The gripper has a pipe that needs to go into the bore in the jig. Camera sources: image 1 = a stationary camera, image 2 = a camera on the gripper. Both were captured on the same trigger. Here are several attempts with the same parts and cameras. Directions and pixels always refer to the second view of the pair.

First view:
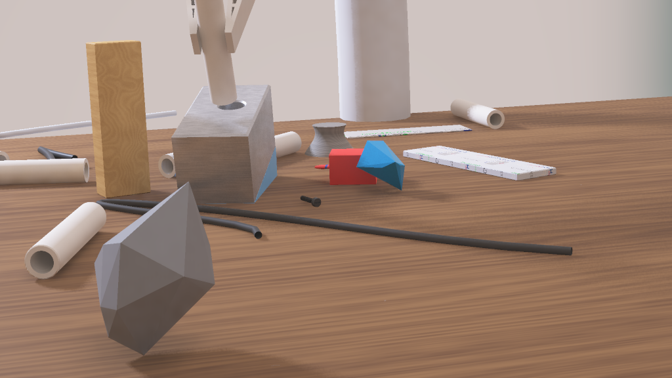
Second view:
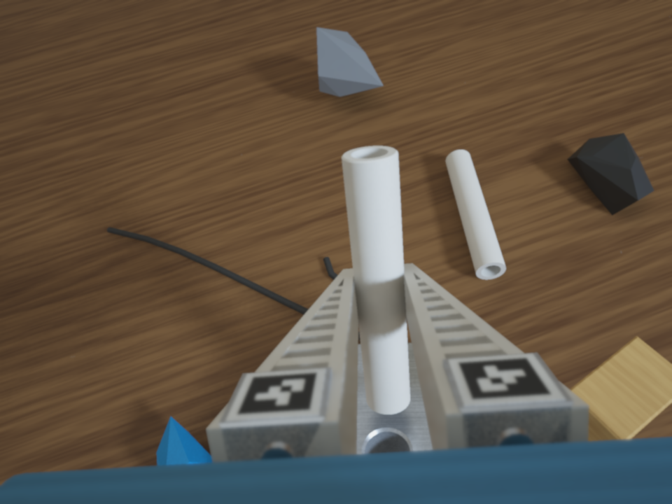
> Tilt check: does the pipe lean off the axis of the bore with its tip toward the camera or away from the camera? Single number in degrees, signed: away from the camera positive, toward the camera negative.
-13
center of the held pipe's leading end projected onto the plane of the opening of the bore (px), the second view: (389, 413)
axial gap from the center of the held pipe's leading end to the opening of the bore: 1.0 cm

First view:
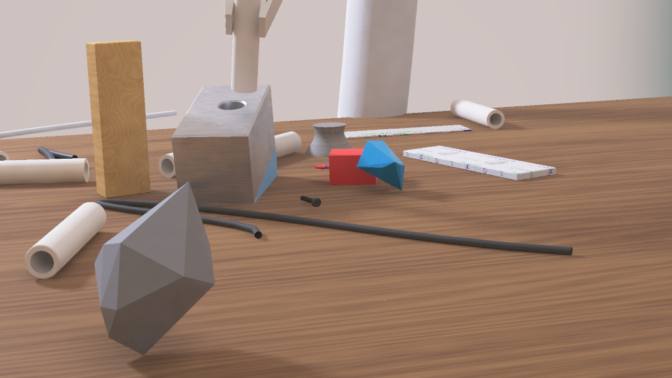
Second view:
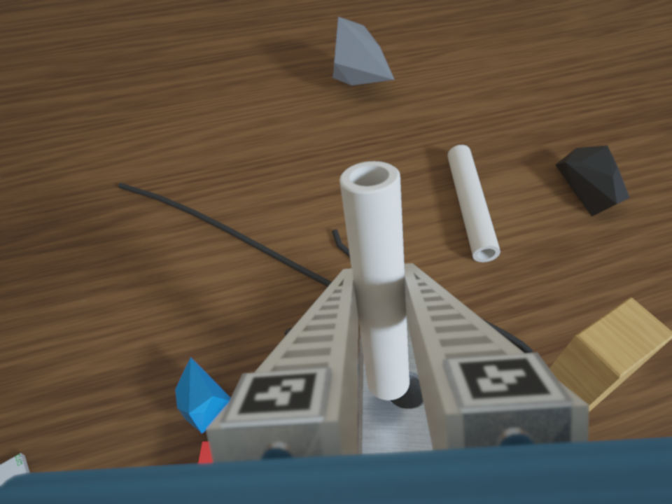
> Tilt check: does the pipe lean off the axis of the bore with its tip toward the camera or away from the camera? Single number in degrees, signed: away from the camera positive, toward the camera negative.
2
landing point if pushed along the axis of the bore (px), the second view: (386, 395)
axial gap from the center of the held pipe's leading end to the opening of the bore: 0.9 cm

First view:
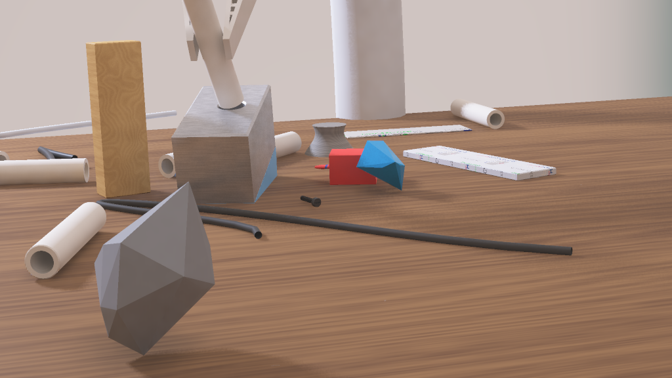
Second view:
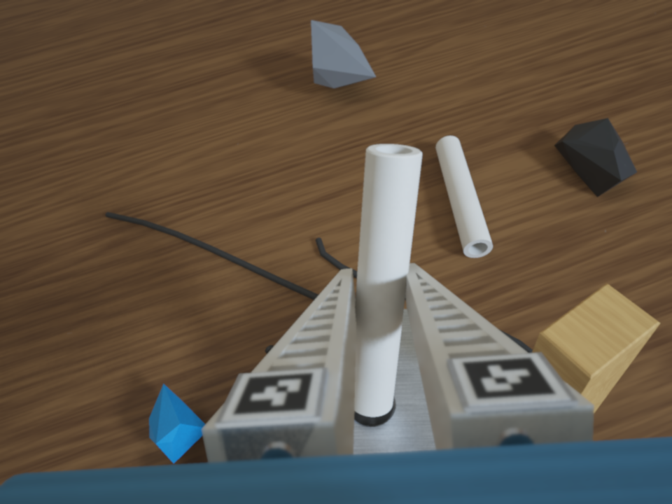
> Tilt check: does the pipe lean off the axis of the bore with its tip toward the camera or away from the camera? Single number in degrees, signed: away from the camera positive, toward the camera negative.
-13
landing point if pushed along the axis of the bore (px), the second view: (371, 404)
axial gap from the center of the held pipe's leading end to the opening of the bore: 0.3 cm

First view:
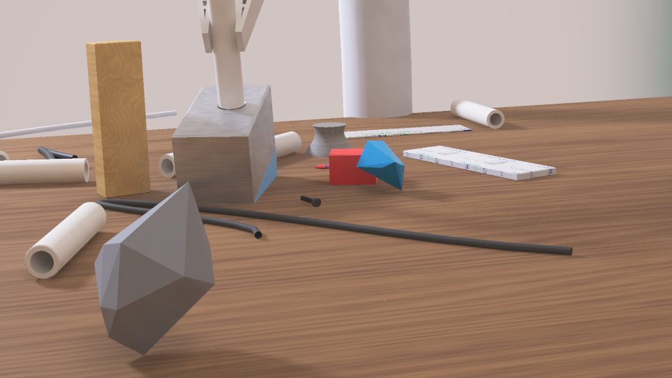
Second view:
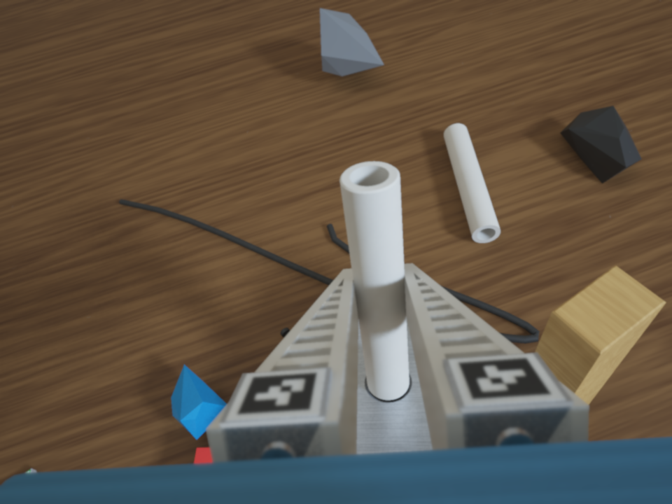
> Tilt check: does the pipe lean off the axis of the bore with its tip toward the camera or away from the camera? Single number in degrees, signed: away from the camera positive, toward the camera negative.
0
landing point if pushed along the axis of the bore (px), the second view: (388, 382)
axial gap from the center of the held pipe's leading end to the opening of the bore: 0.0 cm
